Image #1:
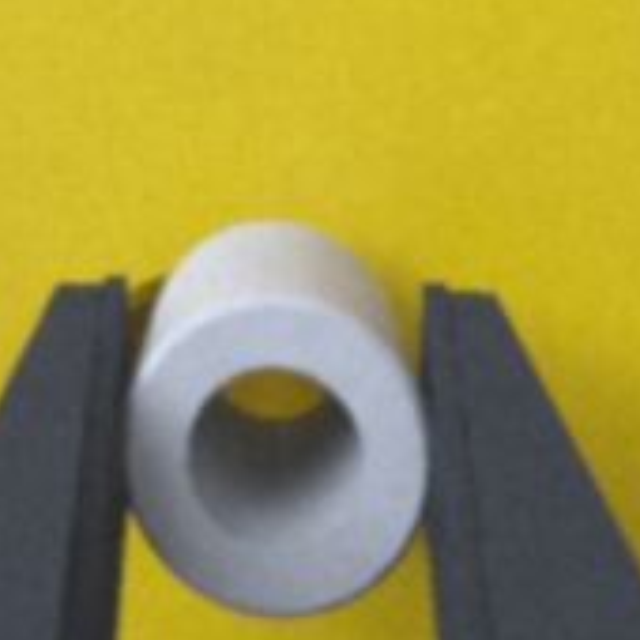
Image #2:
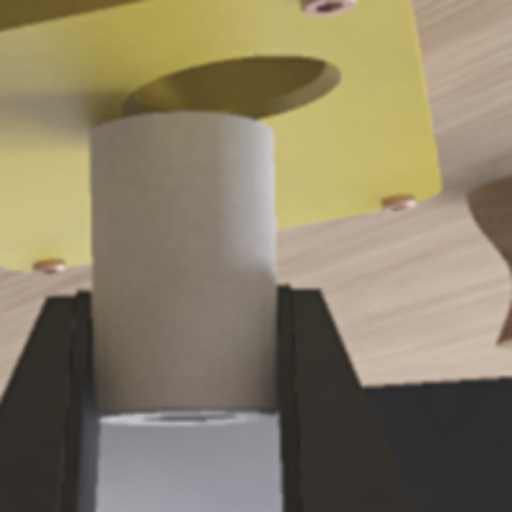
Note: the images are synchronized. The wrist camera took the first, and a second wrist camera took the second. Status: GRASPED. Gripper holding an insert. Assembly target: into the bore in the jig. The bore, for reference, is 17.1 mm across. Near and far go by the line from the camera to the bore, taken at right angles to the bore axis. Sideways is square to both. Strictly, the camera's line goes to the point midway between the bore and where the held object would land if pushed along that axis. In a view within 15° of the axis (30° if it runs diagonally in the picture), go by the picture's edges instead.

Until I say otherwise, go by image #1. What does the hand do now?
Swing the insert's rear end 6° left and 4° to the far side, pivoting on its leading end. Shift the insert 2.0 mm left and 7.0 mm to the far side. Then push it straight in.
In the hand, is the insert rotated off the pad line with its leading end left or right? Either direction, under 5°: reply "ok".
ok
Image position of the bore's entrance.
[205, 411]
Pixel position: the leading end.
[274, 346]
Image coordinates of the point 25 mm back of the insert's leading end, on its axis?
[274, 451]
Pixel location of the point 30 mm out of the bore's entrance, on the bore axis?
[115, 569]
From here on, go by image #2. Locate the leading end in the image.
[180, 137]
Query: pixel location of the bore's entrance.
[231, 94]
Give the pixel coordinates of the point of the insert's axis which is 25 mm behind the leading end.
[186, 407]
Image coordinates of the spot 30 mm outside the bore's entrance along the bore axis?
[281, 427]
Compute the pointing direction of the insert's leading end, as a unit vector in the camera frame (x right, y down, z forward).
[-0.02, -1.00, 0.03]
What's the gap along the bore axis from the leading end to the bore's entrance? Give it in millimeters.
1.7 mm
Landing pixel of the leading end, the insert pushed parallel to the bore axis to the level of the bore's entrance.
[178, 119]
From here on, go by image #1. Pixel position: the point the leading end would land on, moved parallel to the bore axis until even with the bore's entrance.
[277, 340]
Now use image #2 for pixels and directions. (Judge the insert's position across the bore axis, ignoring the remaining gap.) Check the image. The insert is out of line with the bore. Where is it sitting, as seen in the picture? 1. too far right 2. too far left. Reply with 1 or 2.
2
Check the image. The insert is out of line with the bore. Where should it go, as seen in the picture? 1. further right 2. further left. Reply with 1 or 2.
1
